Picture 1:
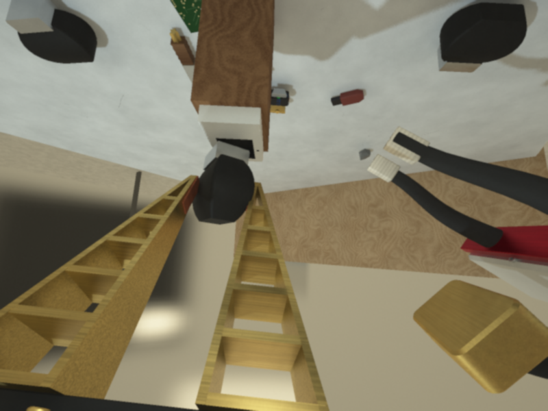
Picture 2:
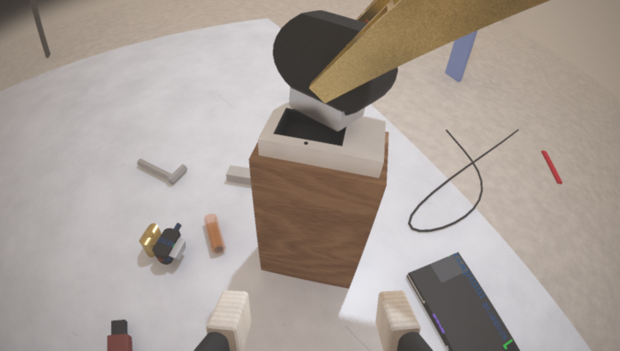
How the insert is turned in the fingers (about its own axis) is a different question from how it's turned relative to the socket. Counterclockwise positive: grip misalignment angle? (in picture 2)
-28.6°
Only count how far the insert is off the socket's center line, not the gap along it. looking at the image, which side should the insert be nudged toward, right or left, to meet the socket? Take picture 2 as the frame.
left
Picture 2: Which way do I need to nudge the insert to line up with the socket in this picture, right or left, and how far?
Left, 6 mm
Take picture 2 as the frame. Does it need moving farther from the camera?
No.
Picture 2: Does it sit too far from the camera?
Yes.
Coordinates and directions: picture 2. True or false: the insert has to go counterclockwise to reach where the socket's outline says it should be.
True.
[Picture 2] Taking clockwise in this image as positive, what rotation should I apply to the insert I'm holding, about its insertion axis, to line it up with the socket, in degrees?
-28.6°
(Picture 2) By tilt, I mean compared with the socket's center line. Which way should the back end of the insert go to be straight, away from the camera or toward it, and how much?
Toward the camera, 3.6 degrees.
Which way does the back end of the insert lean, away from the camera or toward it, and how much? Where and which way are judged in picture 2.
Away from the camera, 3.6 degrees.
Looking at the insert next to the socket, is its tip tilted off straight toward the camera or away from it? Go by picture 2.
Its tip is tilted off toward the camera.
